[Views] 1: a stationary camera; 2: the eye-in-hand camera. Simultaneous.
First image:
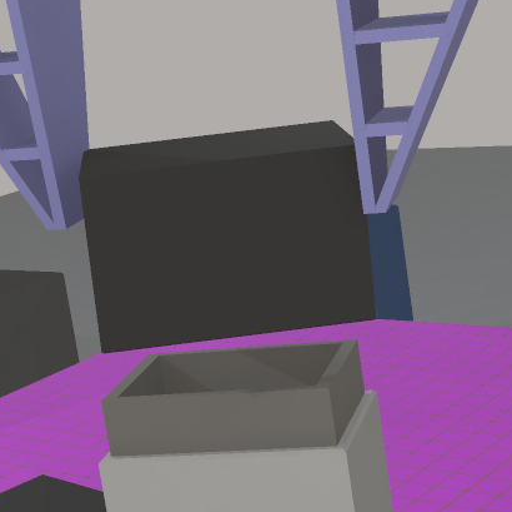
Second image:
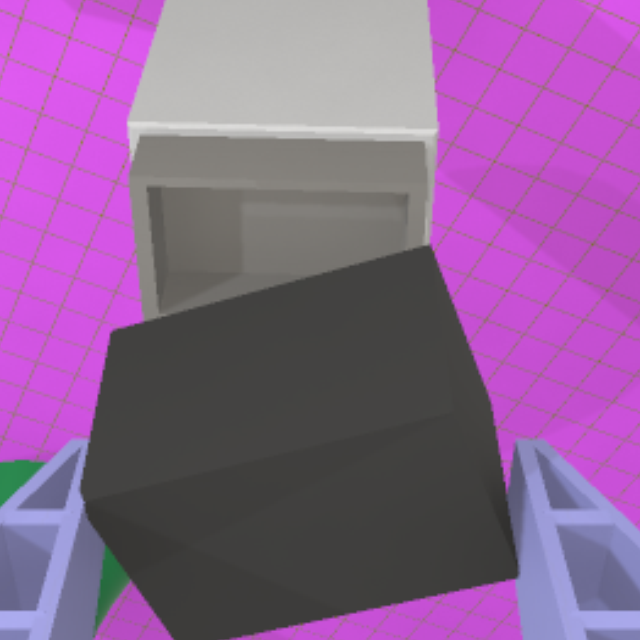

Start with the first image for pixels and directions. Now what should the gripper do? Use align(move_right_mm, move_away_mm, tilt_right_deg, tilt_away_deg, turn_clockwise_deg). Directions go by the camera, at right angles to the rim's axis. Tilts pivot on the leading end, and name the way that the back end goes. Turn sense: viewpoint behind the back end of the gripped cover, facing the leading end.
align(-1.5, 9.6, -2, 1, 20)

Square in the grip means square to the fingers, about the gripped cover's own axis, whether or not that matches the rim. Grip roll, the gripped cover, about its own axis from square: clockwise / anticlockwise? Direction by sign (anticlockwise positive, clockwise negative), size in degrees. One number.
20

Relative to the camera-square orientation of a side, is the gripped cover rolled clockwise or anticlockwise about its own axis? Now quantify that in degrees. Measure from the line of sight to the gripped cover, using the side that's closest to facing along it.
3° anticlockwise
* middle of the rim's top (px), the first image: (232, 369)
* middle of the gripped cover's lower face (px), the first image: (232, 313)
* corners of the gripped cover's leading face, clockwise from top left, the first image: (104, 306), (347, 276), (376, 320), (101, 354)
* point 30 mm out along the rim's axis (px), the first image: (206, 204)
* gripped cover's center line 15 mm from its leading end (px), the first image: (222, 226)
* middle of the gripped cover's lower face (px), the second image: (305, 365)
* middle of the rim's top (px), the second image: (278, 255)
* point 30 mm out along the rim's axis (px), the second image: (262, 415)
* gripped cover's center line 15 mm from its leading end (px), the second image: (305, 451)
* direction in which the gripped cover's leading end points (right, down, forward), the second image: [0.00, -0.56, 0.83]
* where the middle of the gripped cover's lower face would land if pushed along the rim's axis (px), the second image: (309, 303)
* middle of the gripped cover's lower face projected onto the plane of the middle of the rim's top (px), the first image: (243, 384)
